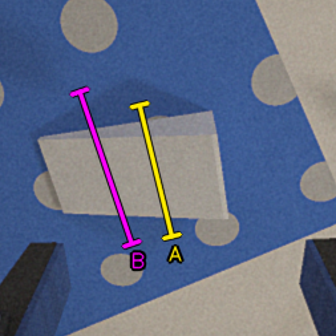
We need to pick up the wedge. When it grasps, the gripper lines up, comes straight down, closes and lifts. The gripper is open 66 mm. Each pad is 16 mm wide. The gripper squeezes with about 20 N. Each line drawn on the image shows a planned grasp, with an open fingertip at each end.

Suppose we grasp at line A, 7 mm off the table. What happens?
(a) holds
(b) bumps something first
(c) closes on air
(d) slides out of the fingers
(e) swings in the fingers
a
